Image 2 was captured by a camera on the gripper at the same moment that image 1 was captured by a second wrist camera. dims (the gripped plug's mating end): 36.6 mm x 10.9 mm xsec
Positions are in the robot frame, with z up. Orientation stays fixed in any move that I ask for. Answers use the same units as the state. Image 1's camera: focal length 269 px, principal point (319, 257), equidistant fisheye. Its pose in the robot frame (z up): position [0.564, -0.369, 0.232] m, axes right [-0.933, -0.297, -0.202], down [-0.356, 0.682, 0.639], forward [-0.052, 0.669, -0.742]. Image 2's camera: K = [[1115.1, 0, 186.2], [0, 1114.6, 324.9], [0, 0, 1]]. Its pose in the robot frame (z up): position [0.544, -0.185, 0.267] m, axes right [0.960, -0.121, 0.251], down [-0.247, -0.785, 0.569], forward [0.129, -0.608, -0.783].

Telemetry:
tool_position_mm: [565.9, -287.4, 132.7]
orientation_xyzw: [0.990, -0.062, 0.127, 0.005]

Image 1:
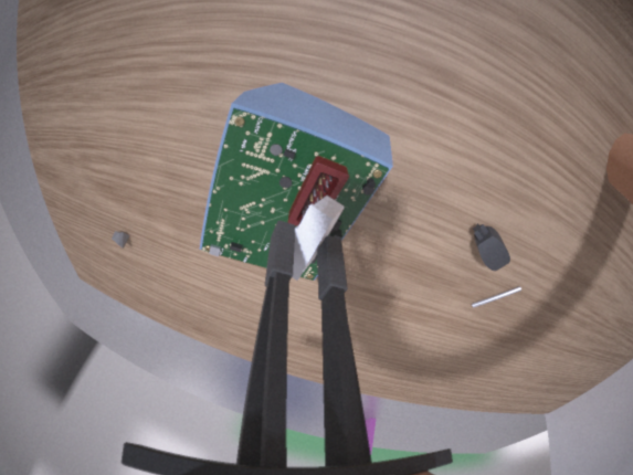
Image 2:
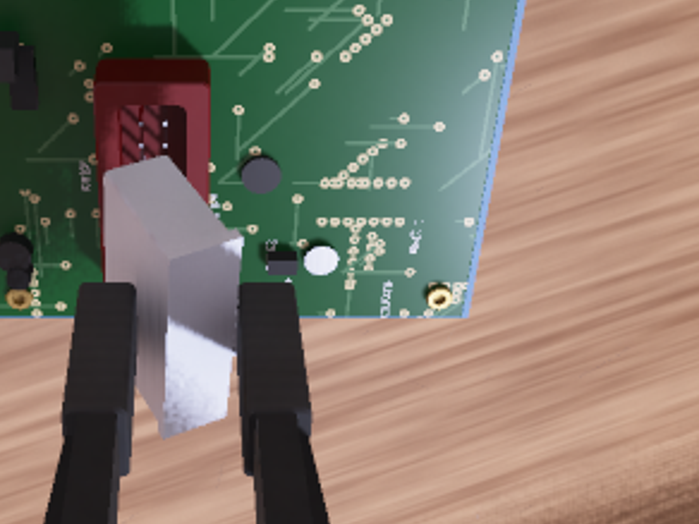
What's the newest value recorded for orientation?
[0.990, -0.062, 0.127, 0.005]
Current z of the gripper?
132.7 mm
